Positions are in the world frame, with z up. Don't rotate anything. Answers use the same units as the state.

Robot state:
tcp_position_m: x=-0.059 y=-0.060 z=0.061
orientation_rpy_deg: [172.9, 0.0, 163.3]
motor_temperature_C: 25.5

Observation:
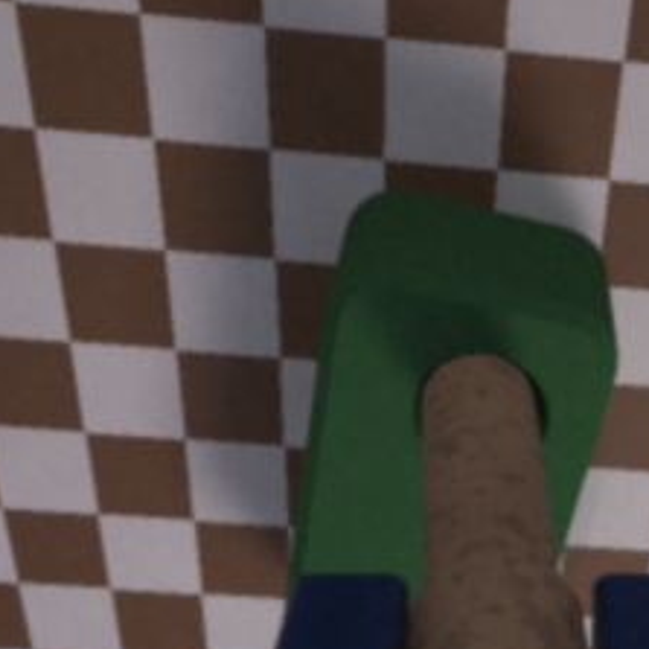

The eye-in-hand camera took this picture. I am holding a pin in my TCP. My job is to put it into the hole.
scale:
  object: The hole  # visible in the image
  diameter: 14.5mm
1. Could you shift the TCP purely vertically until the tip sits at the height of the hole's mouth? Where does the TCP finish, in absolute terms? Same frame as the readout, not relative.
x=-0.059 y=-0.060 z=0.057
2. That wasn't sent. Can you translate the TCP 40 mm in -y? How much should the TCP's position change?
x=0.000 y=-0.040 z=0.000
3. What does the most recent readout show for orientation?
[172.9, 0.0, 163.3]
